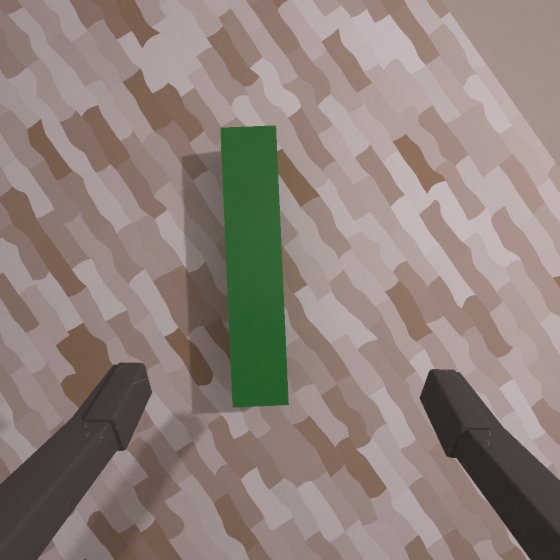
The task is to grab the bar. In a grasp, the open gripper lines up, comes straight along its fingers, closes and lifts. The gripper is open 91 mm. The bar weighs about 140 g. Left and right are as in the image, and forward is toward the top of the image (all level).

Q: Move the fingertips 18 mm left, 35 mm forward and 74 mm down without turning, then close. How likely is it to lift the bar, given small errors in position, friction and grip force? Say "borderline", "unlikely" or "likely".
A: borderline

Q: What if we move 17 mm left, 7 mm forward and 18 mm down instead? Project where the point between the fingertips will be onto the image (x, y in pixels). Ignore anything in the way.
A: (240, 348)

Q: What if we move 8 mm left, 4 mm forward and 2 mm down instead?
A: (263, 365)

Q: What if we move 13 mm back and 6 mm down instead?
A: (286, 413)

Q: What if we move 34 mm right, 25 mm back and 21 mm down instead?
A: (370, 427)

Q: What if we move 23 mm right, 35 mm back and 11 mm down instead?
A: (348, 467)

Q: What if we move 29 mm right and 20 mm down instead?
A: (358, 365)

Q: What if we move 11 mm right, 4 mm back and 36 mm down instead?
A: (308, 364)
